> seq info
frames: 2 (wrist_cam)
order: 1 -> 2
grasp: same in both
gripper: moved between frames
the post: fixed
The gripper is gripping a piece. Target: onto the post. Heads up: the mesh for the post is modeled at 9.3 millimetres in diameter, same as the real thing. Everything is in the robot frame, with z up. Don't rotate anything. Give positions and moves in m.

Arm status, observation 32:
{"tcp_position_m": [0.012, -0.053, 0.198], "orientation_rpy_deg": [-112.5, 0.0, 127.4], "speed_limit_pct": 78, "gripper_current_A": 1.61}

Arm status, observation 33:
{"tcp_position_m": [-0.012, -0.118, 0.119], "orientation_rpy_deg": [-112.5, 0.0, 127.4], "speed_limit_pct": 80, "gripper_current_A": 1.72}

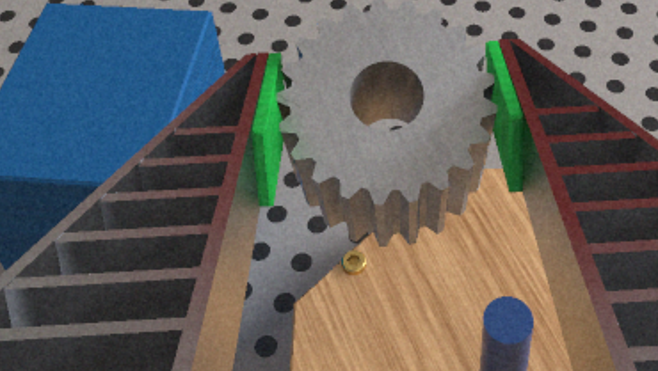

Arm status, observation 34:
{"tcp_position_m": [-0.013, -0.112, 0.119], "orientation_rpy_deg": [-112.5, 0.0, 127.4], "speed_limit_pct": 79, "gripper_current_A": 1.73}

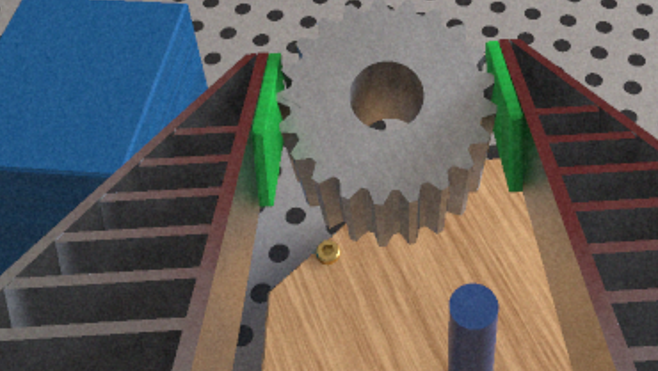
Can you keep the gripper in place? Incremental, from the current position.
[0.000, 0.000, 0.000]
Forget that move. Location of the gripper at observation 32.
[0.012, -0.053, 0.198]
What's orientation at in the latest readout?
[-112.5, 0.0, 127.4]
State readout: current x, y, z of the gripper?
[-0.013, -0.112, 0.119]
